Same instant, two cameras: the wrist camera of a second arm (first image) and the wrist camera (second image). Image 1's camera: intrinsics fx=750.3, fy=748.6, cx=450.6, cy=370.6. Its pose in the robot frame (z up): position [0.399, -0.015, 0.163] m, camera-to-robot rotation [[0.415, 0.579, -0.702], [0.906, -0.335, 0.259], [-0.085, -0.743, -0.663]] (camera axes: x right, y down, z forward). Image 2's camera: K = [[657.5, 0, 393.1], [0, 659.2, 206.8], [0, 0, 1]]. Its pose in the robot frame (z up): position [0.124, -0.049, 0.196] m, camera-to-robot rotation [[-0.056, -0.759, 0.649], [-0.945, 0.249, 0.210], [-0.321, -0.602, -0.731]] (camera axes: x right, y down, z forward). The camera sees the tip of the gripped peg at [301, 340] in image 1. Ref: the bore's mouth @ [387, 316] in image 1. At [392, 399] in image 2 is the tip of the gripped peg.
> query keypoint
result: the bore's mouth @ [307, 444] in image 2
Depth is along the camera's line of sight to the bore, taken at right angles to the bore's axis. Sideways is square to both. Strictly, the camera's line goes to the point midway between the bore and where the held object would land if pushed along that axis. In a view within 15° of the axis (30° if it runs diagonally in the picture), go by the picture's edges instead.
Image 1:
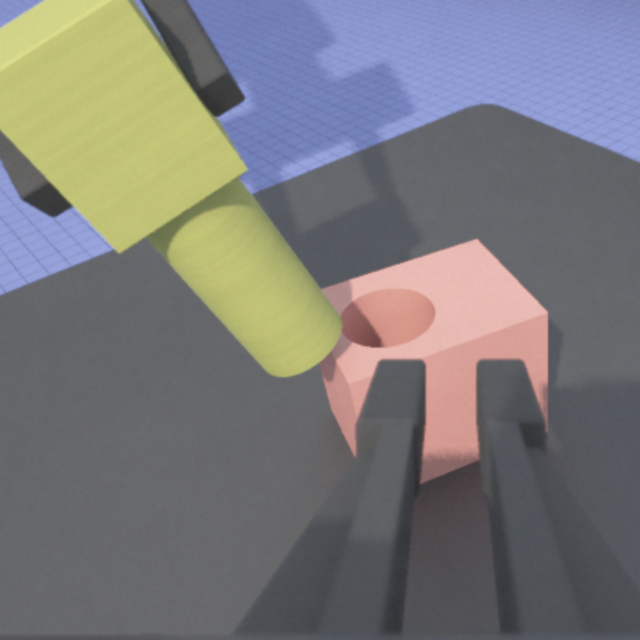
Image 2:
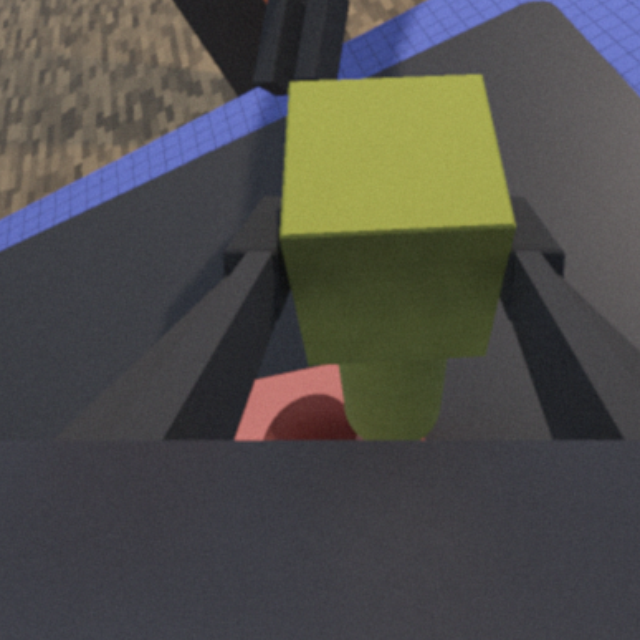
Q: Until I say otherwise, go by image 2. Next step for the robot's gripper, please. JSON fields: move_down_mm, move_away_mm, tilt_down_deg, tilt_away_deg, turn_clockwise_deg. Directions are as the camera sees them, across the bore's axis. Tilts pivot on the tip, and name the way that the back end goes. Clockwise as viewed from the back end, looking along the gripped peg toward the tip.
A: {"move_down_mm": 26.7, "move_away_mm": 15.7, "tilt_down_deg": 13, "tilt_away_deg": 14, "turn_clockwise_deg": 0}
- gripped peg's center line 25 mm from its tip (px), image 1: [256, 285]
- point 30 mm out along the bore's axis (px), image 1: [373, 240]
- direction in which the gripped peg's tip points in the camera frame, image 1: [0.38, 0.61, 0.69]
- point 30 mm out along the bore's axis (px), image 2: [262, 407]
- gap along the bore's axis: 6.5 mm
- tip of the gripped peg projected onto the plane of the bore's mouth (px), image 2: [399, 408]
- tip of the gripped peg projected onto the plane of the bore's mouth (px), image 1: [305, 356]
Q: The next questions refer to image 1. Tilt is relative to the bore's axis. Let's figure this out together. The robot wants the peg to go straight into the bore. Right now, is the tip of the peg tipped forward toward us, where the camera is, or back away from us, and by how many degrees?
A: Back away from us, 2 degrees.
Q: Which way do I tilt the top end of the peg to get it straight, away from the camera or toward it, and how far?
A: Away from the camera, 2 degrees
